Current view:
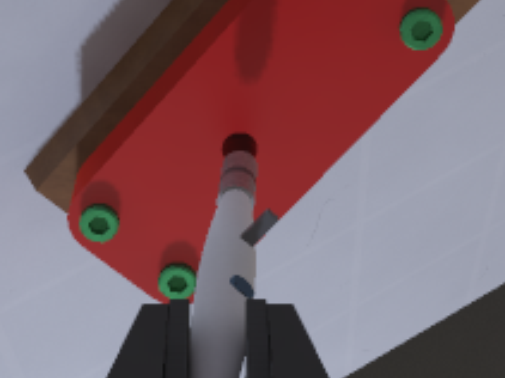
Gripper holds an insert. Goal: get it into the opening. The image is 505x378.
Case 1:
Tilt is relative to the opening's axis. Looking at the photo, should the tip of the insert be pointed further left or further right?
It should be pointed further left.

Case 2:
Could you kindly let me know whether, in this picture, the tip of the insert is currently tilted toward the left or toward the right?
The tip is tilted toward the right.

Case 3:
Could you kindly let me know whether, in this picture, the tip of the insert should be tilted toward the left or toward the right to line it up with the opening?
The tip should be tilted toward the left.
